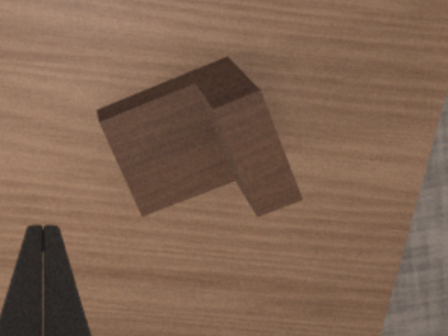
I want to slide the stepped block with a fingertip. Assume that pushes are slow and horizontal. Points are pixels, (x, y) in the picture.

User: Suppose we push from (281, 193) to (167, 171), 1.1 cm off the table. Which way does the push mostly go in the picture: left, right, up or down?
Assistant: left

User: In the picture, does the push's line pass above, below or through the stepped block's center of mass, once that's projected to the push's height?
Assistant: Below it

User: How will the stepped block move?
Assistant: It slides, and turns clockwise by about 30° (seen from above).
